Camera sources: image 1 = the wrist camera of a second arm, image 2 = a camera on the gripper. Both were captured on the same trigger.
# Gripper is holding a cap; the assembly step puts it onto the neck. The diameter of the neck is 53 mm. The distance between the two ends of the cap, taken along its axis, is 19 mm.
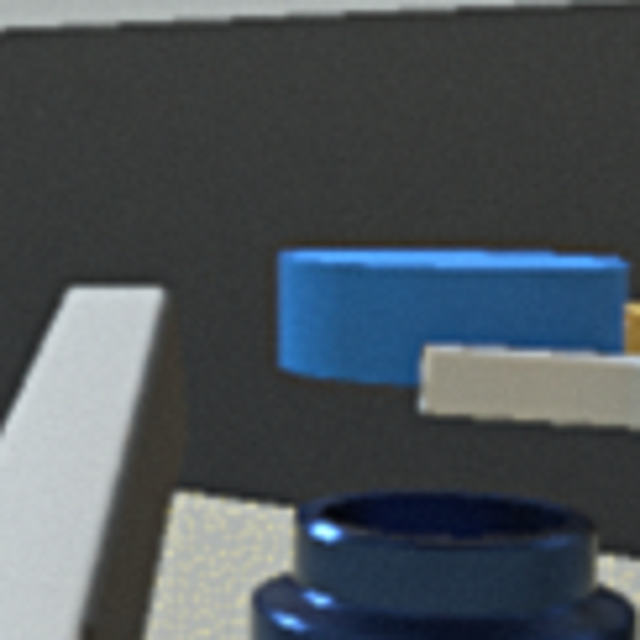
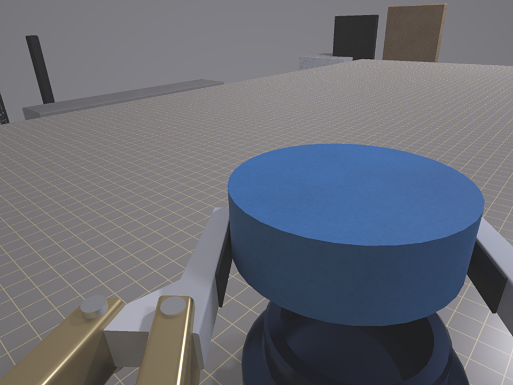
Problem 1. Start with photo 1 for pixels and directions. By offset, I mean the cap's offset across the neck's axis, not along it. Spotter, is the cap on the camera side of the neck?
Yes
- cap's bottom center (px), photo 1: (450, 368)
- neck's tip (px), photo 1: (444, 514)
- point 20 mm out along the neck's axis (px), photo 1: (446, 400)
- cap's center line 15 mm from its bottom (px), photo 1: (452, 280)
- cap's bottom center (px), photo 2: (341, 244)
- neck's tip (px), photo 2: (353, 320)
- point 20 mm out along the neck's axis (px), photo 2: (359, 264)
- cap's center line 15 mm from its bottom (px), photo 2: (345, 193)
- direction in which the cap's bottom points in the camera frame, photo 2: [0.02, 0.91, 0.42]
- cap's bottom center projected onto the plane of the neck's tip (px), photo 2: (334, 318)
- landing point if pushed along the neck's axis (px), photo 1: (447, 520)
